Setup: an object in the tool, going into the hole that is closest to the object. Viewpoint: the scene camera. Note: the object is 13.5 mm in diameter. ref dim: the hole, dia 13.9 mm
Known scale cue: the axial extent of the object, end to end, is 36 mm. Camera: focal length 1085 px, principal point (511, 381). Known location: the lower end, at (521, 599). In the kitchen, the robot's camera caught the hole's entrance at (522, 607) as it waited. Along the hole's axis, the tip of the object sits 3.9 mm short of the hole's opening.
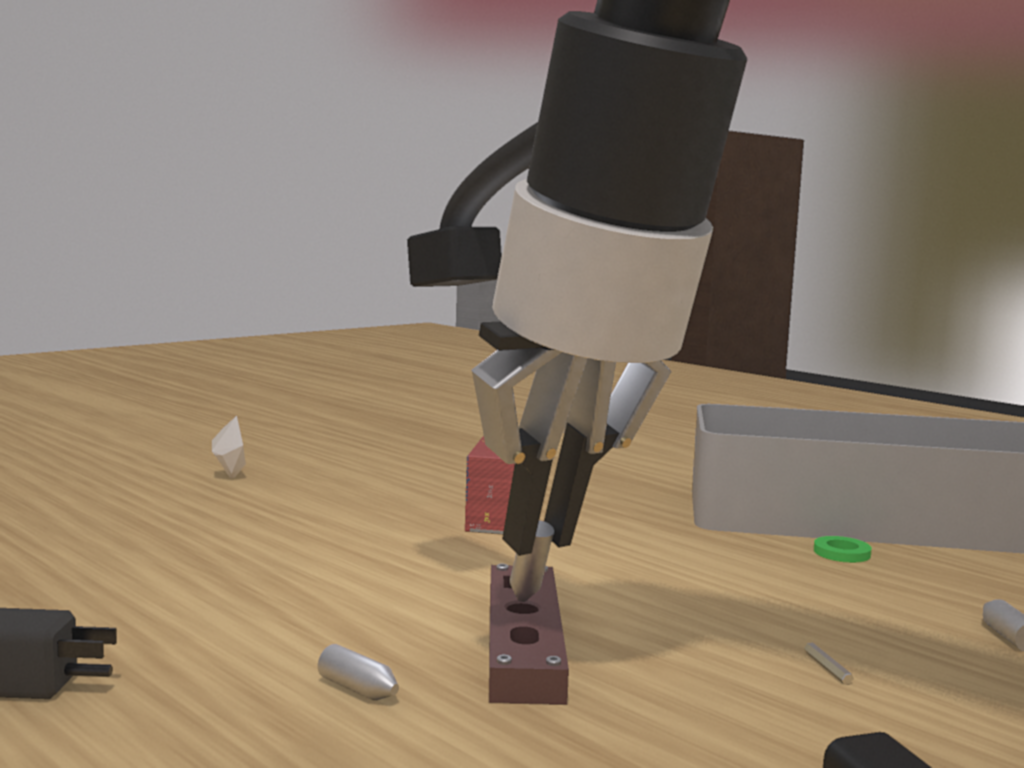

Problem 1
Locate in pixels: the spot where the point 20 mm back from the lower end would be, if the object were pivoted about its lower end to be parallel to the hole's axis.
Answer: (523, 554)
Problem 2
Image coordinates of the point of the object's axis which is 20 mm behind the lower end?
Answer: (530, 559)
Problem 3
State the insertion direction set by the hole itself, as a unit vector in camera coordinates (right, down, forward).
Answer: [-0.03, 0.98, 0.17]
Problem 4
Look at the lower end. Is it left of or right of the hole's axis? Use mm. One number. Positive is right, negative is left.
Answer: -1
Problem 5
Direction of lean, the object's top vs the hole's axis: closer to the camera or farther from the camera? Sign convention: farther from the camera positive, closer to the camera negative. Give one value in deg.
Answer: -13
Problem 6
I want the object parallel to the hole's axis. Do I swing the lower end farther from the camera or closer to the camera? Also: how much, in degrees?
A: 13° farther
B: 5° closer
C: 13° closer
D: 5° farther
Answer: C
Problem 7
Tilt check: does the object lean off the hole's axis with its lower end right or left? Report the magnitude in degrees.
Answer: 9° left
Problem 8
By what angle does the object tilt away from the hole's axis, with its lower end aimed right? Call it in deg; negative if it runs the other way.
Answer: -9
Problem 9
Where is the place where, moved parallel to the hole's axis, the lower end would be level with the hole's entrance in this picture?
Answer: (521, 607)
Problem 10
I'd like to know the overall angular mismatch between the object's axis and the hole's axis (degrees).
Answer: 16
